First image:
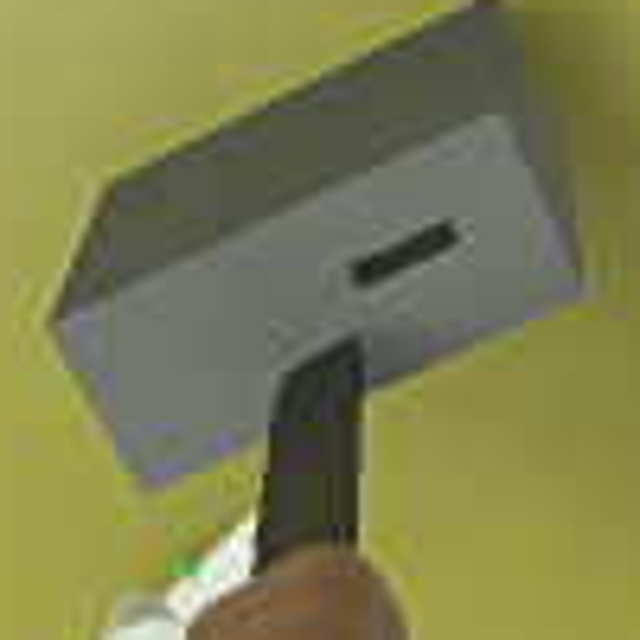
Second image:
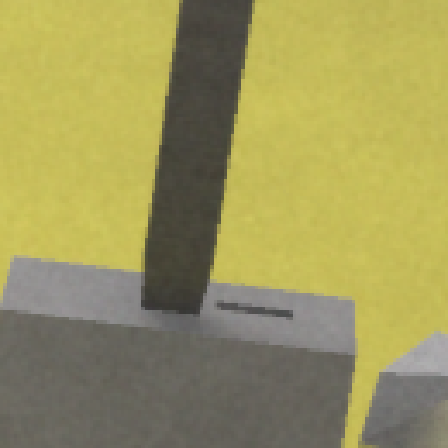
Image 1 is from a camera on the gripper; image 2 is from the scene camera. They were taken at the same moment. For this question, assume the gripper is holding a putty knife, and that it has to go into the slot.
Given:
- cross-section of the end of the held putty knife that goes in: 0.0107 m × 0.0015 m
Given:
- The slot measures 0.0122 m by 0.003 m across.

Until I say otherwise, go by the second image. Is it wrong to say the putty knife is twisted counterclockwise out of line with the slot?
No
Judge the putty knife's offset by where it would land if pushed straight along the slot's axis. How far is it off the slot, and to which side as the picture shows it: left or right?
13 mm to the left
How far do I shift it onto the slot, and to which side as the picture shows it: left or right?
13 mm to the right
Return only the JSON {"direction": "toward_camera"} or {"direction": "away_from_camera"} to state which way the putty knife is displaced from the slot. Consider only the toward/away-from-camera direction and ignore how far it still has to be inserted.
{"direction": "toward_camera"}
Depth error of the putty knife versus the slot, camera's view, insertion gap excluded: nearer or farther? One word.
nearer
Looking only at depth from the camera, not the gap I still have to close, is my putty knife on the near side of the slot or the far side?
It's on the near side.
